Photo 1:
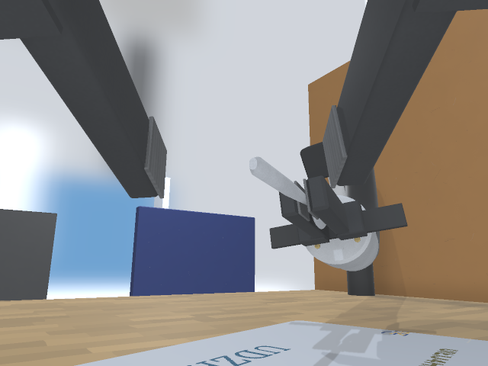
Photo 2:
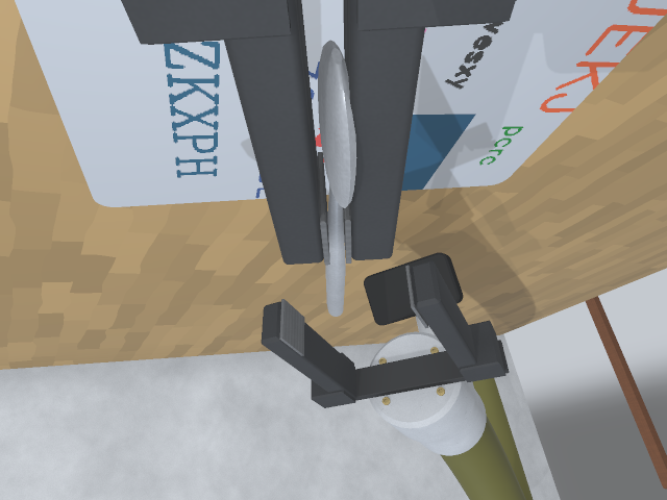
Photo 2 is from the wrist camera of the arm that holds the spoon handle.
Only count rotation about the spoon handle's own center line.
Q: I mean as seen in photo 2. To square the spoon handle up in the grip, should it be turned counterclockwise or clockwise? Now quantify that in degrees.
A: clockwise, 8 degrees

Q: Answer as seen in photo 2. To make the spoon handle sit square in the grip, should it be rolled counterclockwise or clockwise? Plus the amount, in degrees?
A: clockwise, 8 degrees
